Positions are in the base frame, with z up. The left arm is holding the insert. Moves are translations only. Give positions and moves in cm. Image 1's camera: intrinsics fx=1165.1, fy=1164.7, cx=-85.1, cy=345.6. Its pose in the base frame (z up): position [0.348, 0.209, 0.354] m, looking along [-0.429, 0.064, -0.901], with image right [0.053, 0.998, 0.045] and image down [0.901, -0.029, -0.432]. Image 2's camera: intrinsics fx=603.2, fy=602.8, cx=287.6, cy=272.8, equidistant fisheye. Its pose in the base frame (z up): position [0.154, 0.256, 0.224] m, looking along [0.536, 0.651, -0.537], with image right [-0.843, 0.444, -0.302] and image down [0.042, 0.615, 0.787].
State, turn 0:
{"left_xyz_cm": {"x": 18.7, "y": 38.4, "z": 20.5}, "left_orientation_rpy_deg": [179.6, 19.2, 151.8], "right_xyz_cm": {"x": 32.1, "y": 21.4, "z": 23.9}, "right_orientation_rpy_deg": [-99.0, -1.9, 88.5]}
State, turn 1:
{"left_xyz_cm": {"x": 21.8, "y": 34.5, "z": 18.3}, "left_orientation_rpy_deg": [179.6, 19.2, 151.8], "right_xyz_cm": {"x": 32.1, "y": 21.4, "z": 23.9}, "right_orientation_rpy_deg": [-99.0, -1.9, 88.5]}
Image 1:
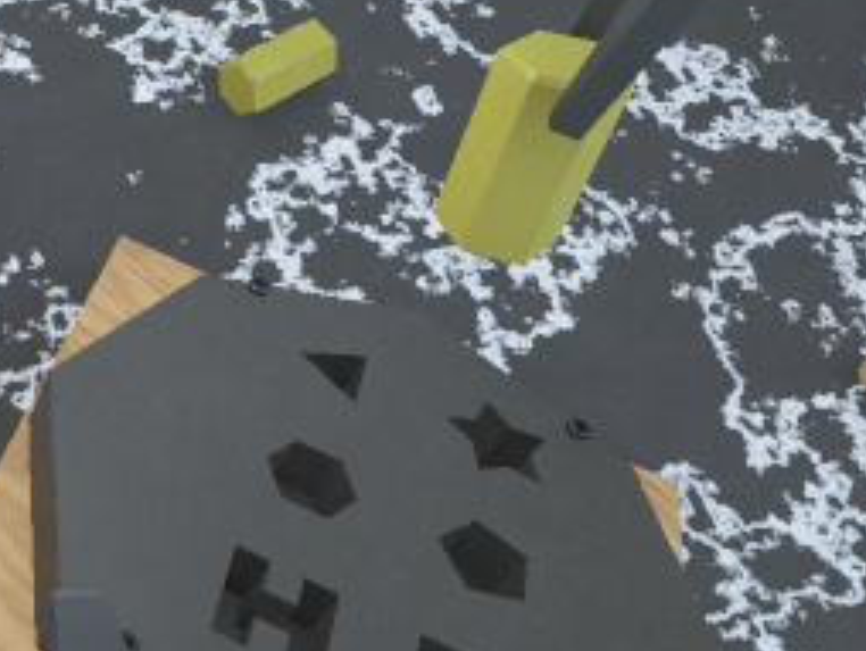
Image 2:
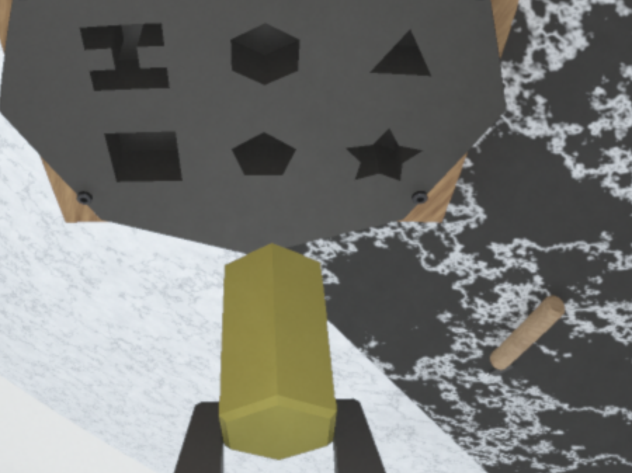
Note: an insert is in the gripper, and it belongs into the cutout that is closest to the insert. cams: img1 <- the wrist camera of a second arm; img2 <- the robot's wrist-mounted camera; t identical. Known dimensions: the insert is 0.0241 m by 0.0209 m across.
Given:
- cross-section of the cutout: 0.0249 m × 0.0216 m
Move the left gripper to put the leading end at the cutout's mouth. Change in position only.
{"x": 2.5, "y": -1.5, "z": -7.9}

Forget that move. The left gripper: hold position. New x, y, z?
{"x": 21.8, "y": 34.5, "z": 18.3}
